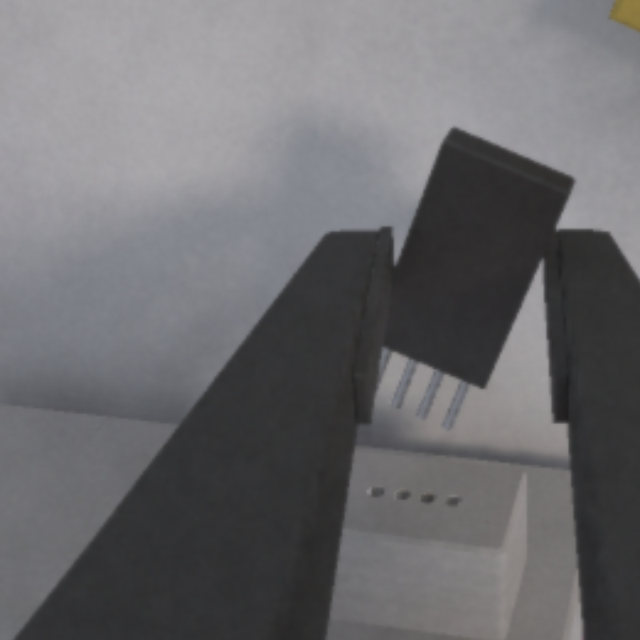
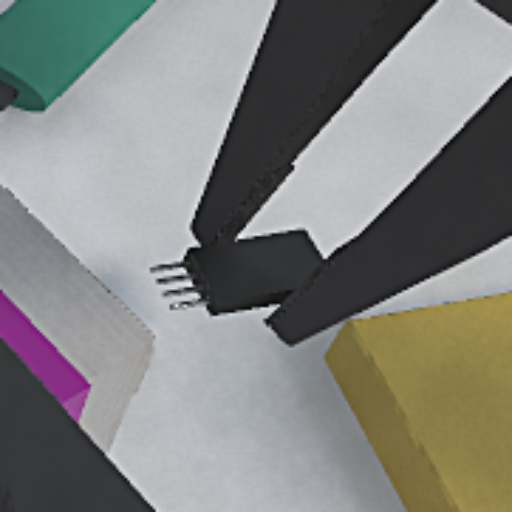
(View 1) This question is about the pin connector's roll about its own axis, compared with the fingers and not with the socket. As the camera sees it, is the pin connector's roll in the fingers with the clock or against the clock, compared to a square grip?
with the clock

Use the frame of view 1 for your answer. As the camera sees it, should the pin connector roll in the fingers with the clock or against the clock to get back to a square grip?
against the clock

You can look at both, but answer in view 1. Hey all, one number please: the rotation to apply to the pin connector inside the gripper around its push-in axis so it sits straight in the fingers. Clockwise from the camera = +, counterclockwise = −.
-12°

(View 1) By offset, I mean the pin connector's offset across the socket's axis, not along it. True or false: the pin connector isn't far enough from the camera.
True

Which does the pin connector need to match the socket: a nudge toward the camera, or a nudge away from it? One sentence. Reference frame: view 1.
It needs a nudge away from the camera.

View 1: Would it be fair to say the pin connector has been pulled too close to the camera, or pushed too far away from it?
pulled

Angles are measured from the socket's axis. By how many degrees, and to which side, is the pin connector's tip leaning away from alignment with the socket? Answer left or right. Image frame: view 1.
20 degrees, left

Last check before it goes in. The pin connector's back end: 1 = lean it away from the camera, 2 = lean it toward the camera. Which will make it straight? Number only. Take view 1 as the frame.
1

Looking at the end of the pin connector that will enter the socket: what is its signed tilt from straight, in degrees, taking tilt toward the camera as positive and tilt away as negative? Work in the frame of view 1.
-3°

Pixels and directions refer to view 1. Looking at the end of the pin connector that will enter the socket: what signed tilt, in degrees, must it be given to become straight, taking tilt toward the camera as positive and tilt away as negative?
3°
